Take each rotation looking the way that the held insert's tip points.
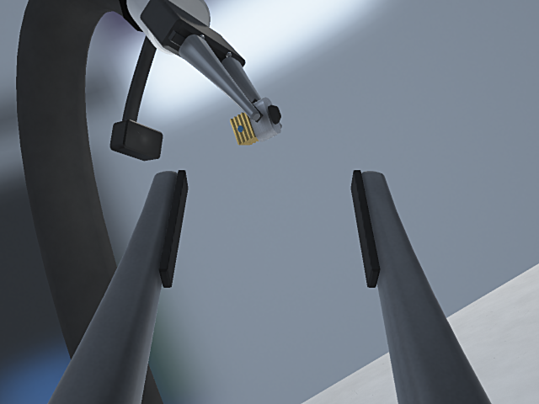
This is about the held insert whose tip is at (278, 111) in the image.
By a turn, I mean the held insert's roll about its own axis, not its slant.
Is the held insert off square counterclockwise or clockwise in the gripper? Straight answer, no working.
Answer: Clockwise
